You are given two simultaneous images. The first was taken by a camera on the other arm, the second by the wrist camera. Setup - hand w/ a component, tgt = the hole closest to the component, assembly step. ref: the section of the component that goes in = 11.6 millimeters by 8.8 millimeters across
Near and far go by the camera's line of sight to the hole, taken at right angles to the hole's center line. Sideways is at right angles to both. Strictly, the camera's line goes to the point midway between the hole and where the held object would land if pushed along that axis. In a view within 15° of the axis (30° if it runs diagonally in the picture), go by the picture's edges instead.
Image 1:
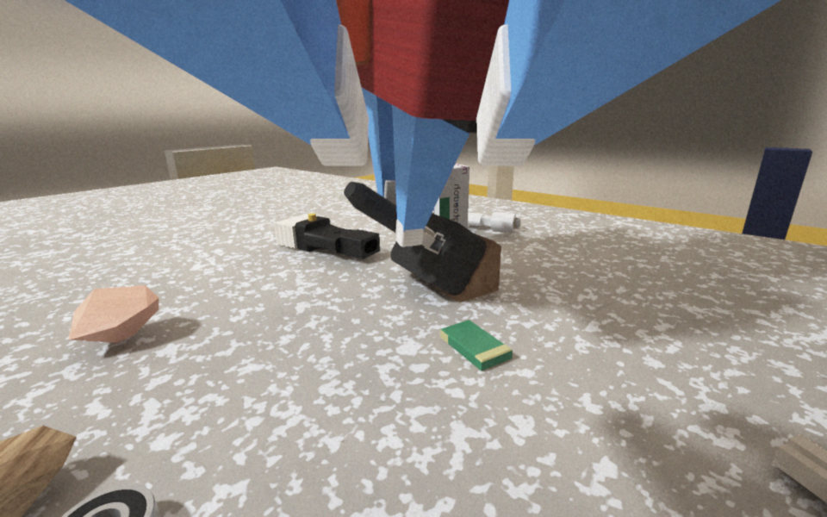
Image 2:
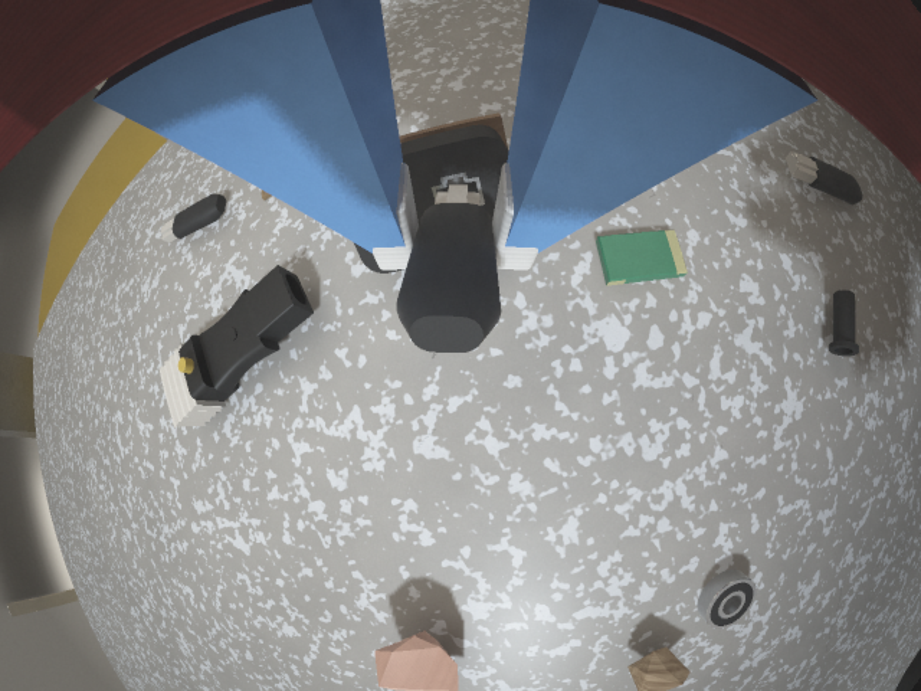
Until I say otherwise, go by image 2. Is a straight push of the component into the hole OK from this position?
Not yet. Twist the component 14 degrees anticlockwise, as seen from its back end. Then guide it straight in.

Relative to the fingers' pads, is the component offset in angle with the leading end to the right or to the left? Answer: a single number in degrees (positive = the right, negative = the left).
2

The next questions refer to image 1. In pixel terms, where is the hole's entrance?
(434, 243)

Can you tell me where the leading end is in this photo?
(428, 239)

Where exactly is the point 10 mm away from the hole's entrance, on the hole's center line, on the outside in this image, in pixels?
(422, 236)

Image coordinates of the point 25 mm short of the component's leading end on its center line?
(395, 219)

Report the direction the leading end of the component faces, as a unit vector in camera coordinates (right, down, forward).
[0.69, 0.42, 0.59]

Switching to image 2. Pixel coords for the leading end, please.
(458, 202)

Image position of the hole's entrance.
(458, 195)

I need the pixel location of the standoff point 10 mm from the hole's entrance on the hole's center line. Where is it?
(458, 208)

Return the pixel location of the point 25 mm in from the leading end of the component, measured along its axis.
(454, 242)

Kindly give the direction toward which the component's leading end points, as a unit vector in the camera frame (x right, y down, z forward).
[0.04, -0.69, 0.72]

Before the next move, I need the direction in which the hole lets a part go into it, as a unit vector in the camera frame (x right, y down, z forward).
[0.01, -0.70, 0.71]

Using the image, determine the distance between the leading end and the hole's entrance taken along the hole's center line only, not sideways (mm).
5.8

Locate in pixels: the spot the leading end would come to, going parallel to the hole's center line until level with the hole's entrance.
(458, 195)

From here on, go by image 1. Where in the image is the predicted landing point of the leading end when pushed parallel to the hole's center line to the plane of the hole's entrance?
(434, 243)

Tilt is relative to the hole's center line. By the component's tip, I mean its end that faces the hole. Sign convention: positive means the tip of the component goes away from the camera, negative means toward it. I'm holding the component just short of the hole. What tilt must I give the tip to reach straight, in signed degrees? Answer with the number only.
2

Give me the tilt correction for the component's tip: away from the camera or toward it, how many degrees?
Away from the camera, 2°

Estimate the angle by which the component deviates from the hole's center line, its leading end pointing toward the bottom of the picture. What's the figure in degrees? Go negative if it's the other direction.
1
